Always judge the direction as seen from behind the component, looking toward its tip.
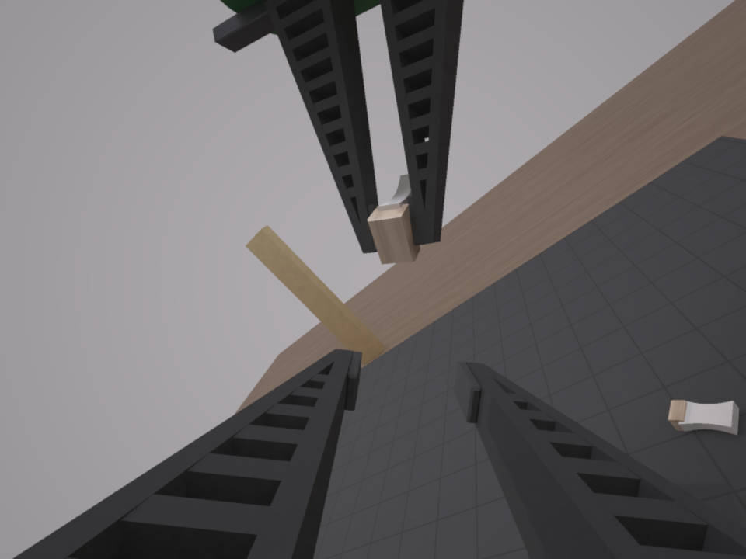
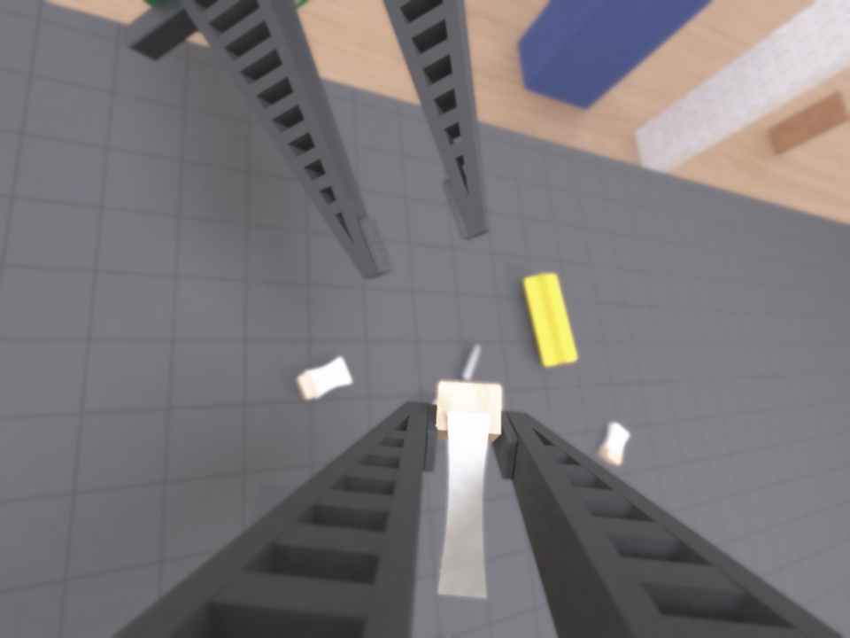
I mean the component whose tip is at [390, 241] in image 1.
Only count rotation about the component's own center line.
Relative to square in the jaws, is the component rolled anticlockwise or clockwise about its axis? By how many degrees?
anticlockwise, 4 degrees
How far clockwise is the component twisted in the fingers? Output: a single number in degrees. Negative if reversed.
-4
